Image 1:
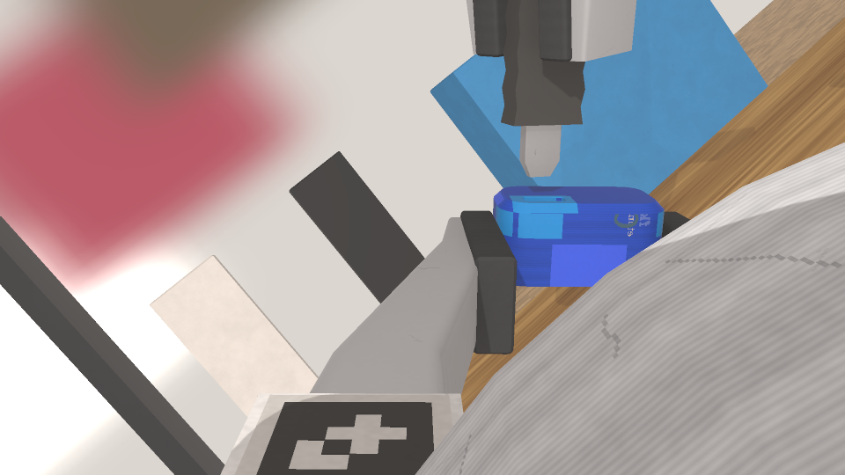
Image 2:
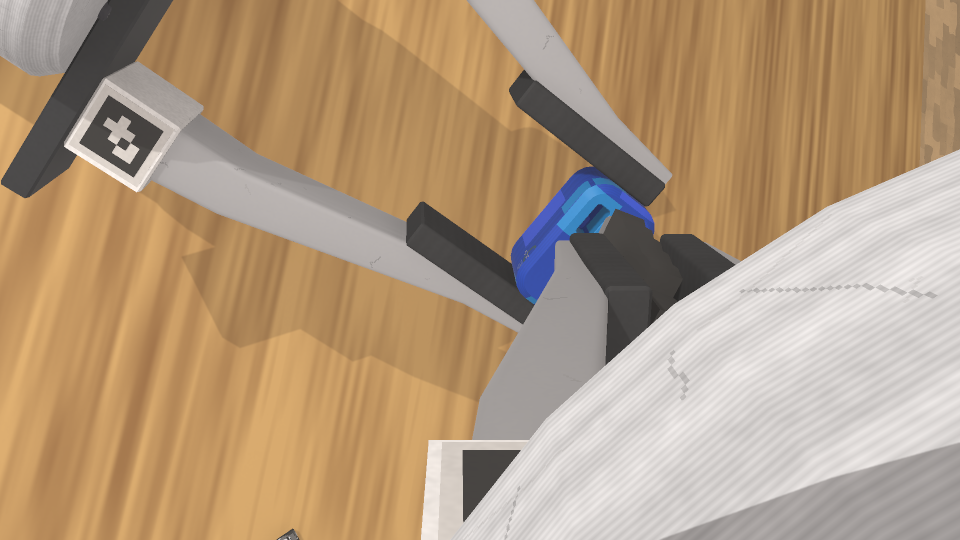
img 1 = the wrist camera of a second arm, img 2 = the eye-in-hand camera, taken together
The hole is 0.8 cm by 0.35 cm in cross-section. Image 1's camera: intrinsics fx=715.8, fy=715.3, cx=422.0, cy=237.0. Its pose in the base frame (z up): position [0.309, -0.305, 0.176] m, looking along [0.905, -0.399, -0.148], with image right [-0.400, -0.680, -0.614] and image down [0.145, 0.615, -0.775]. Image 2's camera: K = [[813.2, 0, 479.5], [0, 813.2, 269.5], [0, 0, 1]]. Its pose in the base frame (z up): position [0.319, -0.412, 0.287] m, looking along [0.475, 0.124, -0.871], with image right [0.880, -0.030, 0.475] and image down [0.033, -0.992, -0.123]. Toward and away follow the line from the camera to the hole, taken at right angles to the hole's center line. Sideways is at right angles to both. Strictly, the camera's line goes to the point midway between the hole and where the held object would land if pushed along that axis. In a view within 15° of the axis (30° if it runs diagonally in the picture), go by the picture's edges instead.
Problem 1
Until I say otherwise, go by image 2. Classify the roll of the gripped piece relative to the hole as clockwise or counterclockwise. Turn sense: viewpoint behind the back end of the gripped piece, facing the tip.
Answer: counterclockwise
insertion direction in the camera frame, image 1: [-0.01, 0.96, 0.27]

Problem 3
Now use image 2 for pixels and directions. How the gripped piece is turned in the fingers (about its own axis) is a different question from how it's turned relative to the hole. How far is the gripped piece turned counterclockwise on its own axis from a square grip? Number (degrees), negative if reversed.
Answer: -21
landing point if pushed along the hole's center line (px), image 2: (601, 221)
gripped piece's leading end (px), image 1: (538, 175)
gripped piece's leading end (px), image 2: (604, 228)
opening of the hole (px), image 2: (593, 222)
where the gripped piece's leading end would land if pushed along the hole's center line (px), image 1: (537, 197)
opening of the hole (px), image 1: (544, 198)
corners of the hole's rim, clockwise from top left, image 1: (522, 196), (563, 196), (566, 200), (524, 200)
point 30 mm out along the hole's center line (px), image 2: (622, 275)

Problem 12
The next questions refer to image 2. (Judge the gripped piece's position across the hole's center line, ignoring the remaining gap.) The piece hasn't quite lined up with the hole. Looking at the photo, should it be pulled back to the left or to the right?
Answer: It should be pulled back to the left.

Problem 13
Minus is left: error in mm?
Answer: 1 mm

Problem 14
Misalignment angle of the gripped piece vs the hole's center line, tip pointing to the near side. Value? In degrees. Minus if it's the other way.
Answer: 0

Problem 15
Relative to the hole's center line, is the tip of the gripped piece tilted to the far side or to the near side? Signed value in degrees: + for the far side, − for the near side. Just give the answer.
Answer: 0
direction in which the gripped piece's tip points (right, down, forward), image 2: [-0.05, -0.38, 0.92]
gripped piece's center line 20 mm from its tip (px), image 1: (544, 69)
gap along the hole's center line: 4 mm
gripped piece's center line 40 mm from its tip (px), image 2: (650, 308)
